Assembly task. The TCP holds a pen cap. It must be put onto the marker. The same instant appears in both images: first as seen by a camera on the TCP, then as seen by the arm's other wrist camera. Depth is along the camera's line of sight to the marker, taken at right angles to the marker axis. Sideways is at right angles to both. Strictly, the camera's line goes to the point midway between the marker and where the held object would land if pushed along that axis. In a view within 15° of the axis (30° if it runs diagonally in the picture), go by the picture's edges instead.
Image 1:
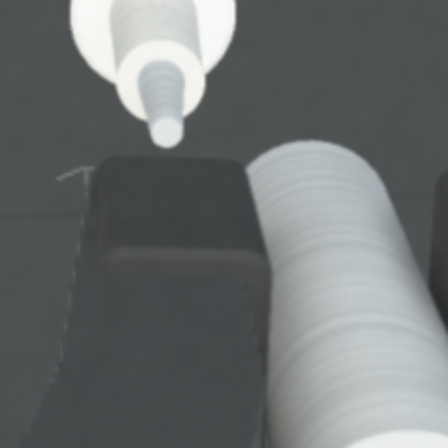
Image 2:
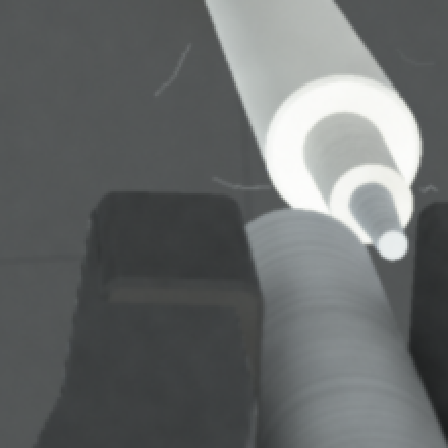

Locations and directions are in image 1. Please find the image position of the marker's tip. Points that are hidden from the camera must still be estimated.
[166, 132]

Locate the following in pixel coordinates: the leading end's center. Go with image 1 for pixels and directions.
[307, 217]

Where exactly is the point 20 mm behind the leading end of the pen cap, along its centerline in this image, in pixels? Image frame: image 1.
[345, 340]

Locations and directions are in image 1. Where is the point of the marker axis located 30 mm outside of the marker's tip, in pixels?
[188, 313]

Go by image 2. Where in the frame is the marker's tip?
[392, 245]

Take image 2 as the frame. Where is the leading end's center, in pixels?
[295, 279]

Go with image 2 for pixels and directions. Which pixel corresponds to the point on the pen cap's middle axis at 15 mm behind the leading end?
[321, 365]

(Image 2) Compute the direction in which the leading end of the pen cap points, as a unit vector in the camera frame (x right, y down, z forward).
[0.04, -0.20, 0.98]

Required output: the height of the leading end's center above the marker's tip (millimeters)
12

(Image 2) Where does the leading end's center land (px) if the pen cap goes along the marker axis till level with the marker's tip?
[277, 227]

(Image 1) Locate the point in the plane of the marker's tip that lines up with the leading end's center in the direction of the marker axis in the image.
[289, 150]

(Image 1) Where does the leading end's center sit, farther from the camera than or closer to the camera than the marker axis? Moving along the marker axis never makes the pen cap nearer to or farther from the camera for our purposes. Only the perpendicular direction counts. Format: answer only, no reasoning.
farther

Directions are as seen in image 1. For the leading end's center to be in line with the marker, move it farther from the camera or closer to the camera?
closer

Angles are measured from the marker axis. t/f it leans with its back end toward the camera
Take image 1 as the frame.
true

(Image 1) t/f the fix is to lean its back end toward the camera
false

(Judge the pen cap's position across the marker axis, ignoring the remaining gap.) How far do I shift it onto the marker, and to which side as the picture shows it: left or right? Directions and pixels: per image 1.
9 mm to the left

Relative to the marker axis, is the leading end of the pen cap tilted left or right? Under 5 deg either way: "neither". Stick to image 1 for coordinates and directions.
neither

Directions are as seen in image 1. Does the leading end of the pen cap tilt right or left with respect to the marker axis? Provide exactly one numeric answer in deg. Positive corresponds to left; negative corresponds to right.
1
